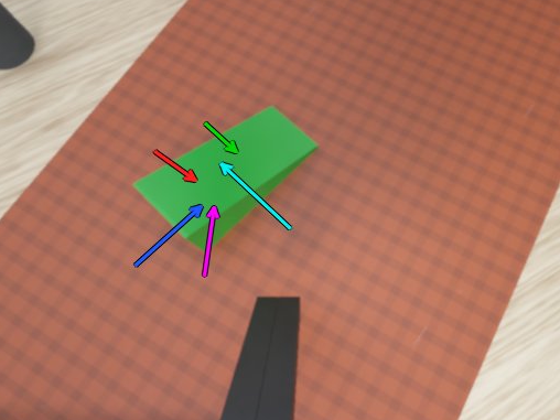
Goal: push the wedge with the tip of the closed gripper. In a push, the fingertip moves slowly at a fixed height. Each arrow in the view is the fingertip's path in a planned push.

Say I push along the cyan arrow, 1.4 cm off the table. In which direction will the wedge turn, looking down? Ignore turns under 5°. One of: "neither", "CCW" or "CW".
CCW
